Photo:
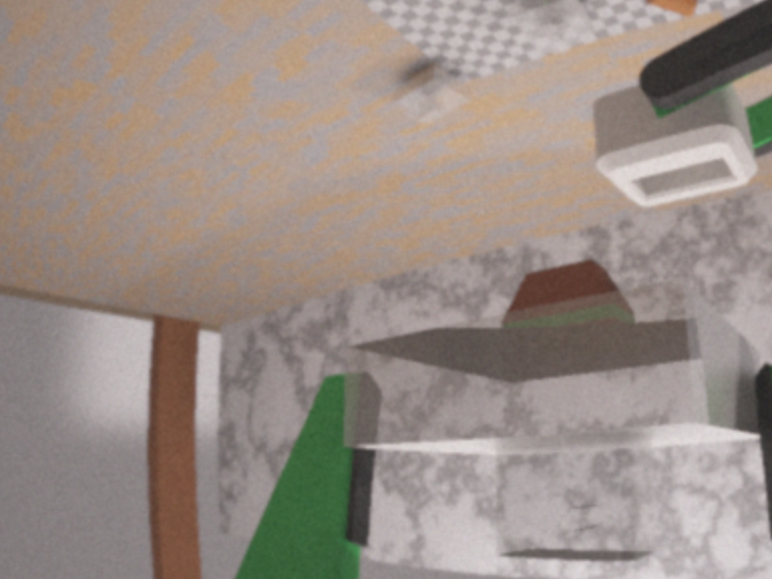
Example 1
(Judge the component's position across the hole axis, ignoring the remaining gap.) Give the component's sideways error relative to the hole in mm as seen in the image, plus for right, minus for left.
-21.7 mm
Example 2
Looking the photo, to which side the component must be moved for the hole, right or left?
Right
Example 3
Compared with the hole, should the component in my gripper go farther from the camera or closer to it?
It should go farther from the camera.
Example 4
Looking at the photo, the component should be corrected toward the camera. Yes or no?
No
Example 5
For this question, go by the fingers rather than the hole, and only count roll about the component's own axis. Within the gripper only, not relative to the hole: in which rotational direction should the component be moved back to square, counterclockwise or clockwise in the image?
Clockwise
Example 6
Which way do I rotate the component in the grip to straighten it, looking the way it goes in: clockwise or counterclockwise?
clockwise
